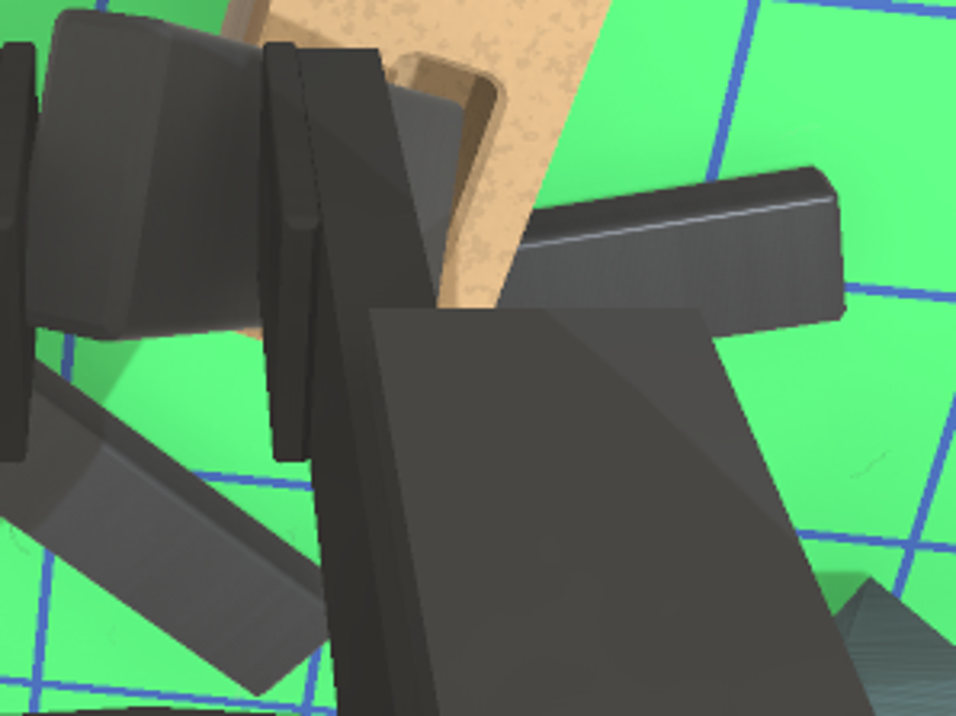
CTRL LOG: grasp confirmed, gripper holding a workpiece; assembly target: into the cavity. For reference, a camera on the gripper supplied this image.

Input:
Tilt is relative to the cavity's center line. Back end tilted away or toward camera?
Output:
toward
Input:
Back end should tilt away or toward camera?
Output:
away
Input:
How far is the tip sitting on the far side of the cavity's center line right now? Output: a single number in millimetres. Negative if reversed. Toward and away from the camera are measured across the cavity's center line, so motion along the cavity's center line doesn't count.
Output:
1
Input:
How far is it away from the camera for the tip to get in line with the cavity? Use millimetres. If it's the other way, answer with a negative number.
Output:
-1
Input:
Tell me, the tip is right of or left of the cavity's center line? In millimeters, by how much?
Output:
0 mm
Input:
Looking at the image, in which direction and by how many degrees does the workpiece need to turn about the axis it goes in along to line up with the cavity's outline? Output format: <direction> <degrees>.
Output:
clockwise 14
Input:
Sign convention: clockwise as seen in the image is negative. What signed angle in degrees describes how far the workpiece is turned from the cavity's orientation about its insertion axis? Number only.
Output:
14
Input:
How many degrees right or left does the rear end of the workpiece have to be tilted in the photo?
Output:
17° right.
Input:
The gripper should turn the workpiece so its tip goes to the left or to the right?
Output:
So the tip goes to the left.
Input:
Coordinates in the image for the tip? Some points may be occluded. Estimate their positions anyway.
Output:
(412, 201)
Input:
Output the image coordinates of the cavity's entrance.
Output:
(420, 166)
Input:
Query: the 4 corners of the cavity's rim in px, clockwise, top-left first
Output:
(404, 55), (503, 86), (435, 272), (341, 242)
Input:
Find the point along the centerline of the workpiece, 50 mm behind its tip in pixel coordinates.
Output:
(165, 178)
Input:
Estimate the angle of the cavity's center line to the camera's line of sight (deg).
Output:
26°
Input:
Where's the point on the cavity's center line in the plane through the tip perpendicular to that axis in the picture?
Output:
(417, 193)
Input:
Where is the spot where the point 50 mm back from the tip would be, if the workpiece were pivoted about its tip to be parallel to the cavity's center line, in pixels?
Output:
(377, 586)
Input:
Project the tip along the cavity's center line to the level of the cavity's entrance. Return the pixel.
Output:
(414, 173)
